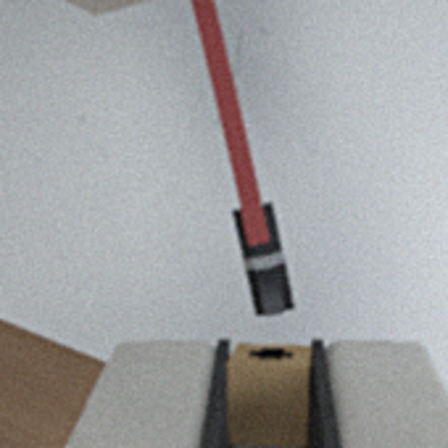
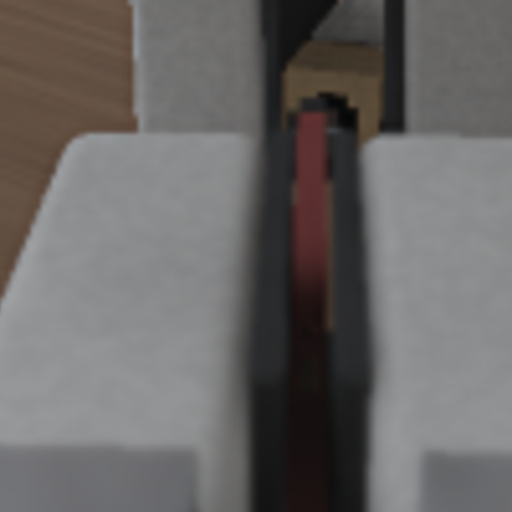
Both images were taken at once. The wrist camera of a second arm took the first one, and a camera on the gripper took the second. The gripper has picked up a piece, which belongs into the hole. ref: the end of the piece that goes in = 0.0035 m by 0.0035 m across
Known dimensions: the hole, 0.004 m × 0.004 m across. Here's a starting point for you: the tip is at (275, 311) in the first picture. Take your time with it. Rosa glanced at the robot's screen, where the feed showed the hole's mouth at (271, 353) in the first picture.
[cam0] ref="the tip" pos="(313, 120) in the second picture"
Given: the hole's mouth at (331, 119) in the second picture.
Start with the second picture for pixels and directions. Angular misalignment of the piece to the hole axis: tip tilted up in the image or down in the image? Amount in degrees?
0°

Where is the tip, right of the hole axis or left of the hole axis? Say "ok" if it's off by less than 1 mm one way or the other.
ok

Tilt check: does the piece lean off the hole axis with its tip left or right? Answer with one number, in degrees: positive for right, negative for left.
-12

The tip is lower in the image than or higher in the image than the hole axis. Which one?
Higher

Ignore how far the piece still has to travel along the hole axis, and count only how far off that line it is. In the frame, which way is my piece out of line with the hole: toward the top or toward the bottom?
top
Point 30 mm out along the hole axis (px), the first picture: (269, 13)
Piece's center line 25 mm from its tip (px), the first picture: (210, 28)
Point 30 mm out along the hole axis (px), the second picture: (219, 291)
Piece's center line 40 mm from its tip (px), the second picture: (309, 407)
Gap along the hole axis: 4.2 mm
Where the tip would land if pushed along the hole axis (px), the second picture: (325, 102)
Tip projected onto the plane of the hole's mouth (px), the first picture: (275, 357)
